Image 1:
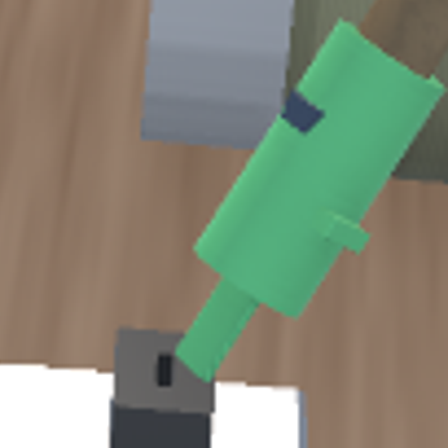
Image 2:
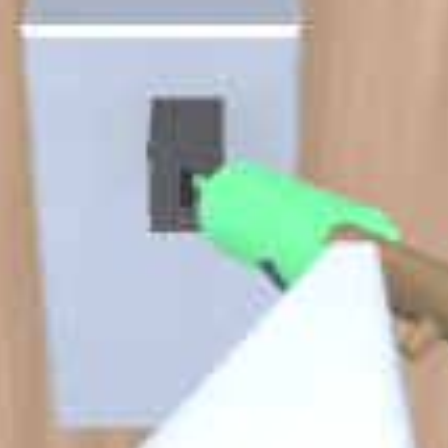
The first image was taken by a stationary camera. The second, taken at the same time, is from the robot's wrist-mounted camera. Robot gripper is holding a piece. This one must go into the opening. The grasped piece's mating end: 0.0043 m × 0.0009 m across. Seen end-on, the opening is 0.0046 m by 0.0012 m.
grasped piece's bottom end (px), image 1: (191, 368)
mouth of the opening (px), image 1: (164, 370)
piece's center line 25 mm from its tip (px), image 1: (376, 79)
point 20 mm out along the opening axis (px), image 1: (186, 130)
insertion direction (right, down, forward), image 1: [-0.04, 0.92, 0.40]
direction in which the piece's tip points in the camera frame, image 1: [-0.53, 0.85, 0.08]
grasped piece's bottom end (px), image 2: (205, 192)
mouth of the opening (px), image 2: (186, 188)
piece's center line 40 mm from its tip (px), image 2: (446, 301)
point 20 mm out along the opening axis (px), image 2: (179, 319)
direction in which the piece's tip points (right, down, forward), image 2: [-0.47, -0.14, 0.87]
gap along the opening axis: 0 mm
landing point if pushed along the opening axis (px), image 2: (205, 189)
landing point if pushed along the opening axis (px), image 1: (190, 373)
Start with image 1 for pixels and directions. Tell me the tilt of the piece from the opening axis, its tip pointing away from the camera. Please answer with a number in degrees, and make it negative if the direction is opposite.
-22
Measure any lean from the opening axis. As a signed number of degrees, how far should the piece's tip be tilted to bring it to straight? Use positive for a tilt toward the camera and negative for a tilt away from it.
-22°
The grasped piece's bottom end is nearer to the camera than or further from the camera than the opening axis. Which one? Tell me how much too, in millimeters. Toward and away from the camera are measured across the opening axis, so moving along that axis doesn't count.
0 mm
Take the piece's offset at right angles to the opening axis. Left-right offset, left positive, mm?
-2 mm
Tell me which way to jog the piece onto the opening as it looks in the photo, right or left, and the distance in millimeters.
Left, 2 millimeters
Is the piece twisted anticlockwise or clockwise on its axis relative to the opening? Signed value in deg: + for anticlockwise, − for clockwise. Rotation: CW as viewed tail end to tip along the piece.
31
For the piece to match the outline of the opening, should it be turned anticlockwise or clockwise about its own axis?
clockwise
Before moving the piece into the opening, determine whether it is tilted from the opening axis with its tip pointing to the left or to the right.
left
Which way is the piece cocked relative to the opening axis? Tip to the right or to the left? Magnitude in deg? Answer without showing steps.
left, 27°
